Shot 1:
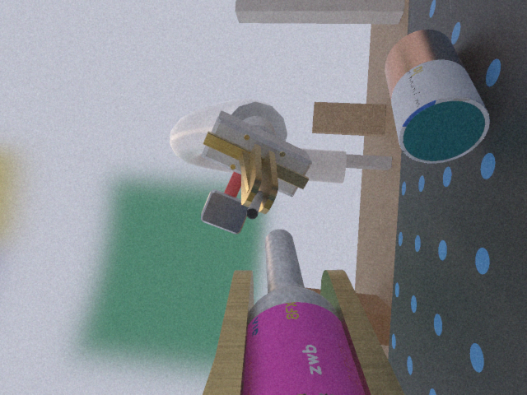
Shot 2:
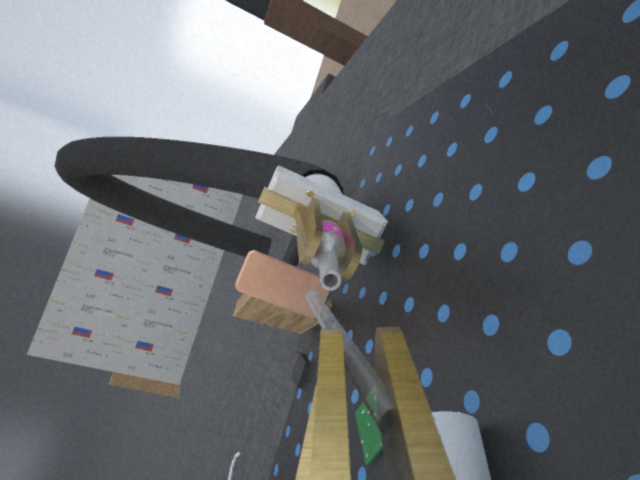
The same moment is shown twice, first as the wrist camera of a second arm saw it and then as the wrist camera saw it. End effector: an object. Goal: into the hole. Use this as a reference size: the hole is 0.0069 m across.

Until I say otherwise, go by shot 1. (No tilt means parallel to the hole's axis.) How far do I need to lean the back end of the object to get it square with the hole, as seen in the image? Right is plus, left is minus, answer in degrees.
-2°

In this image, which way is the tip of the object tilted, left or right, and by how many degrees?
Left, 2 degrees

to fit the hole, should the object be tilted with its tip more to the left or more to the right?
right

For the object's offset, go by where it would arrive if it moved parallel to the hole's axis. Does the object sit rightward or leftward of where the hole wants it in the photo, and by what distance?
Leftward, 9.7 mm

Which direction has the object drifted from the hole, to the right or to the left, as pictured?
It has drifted to the left.

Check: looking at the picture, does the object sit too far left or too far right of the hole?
Too far left

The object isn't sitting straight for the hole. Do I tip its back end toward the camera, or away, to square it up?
Toward

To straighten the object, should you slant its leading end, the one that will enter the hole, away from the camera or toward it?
away
